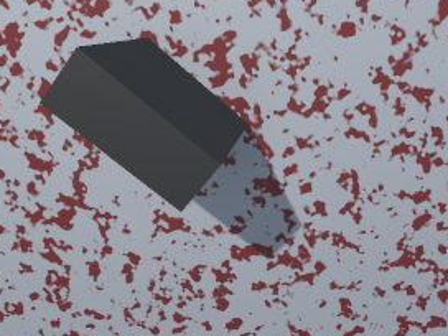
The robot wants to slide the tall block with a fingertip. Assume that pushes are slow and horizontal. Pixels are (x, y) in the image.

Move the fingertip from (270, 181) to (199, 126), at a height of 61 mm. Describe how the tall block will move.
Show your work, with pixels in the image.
In the image, it goes mostly left.
The center of mass is at (162, 115). Projected to the push's height, it's at (153, 121).
The push's line passes above the center of mass.
Pushing left, above the center of mass, turns it counterclockwise.
Answer: It slides, and turns counterclockwise by about 15° (seen from above).
